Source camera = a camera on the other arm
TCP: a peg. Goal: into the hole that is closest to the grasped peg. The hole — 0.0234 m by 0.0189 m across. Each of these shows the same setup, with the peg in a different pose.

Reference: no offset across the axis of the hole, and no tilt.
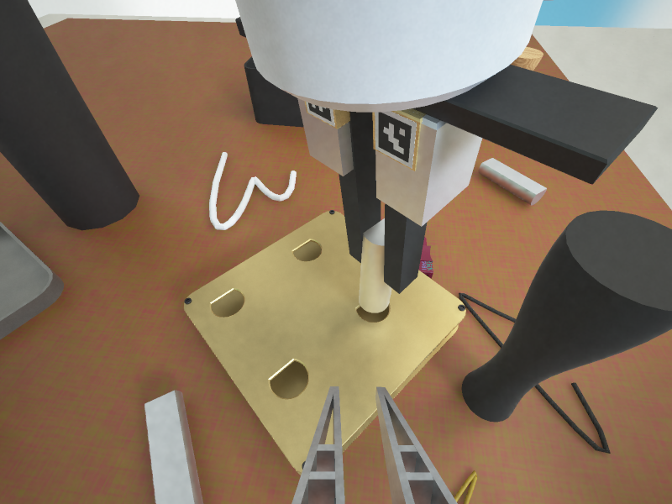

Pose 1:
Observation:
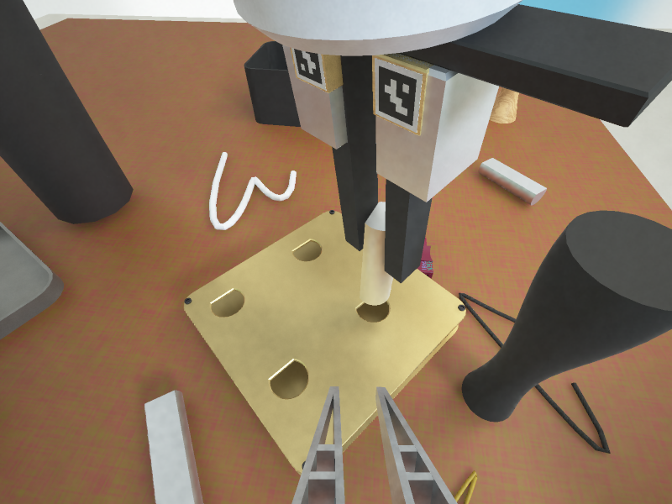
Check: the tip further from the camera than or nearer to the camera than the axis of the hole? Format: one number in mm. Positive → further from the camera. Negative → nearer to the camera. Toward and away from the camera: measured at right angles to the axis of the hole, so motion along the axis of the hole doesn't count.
-1.9

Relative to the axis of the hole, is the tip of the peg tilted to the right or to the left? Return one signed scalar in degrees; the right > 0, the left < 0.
0

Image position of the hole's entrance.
(372, 306)

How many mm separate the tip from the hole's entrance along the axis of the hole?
21.8 mm

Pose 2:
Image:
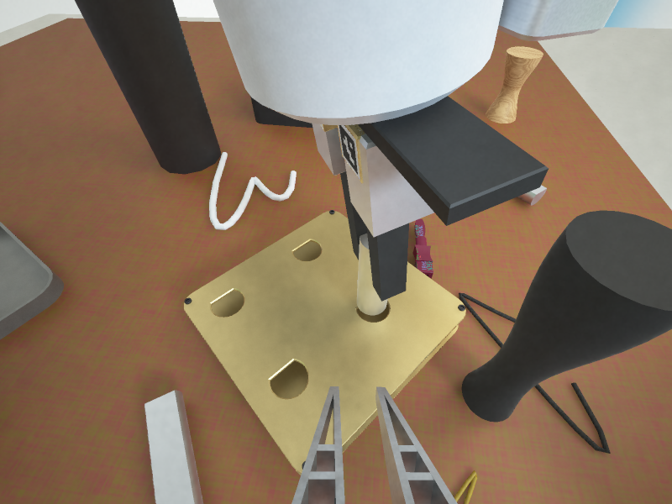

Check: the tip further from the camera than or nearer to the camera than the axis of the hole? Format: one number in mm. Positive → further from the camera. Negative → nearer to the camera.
1.9

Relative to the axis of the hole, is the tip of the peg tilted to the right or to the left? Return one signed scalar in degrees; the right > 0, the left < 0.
0

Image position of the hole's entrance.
(372, 306)

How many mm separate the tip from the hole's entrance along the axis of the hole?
3.0 mm
